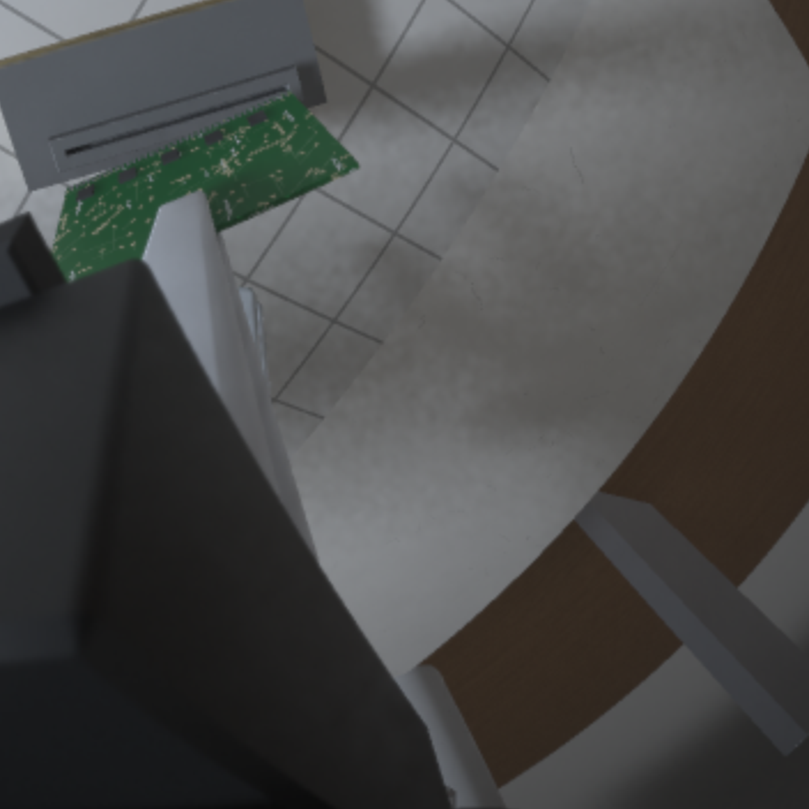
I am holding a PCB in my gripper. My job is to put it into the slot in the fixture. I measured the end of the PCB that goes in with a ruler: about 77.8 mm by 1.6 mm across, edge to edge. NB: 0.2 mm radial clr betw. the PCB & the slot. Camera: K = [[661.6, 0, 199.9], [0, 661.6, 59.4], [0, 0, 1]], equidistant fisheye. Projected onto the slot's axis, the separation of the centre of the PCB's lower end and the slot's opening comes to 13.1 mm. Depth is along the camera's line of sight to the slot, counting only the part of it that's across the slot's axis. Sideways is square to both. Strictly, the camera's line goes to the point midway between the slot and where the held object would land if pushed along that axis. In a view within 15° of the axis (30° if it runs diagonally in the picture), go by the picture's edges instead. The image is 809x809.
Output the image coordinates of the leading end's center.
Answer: (177,142)
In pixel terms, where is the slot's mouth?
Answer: (178,120)
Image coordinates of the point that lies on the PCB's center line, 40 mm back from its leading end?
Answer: (188,190)
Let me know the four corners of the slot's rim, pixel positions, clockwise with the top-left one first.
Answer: (70,149), (283,86), (284,91), (71,155)
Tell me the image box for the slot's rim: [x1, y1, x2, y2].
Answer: [70, 86, 284, 155]
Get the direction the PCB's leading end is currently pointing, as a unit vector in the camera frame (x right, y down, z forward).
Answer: [-0.10, -0.19, 0.98]
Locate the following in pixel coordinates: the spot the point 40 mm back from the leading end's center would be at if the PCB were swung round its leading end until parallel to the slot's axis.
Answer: (195,181)
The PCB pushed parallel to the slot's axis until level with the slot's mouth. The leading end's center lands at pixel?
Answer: (173,132)
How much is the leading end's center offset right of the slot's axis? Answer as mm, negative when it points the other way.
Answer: -3
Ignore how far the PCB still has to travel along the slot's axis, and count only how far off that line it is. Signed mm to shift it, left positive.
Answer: -3 mm
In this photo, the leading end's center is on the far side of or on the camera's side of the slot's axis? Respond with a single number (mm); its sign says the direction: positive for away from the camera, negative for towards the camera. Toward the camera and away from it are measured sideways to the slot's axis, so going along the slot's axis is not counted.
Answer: 3
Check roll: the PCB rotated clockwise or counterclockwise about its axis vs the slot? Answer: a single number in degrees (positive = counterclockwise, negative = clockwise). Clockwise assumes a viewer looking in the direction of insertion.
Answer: 8
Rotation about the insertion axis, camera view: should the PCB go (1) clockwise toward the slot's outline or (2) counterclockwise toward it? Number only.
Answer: 1
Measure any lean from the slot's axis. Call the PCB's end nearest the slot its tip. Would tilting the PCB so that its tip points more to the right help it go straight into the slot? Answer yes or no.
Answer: no
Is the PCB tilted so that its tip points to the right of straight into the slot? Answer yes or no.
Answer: yes
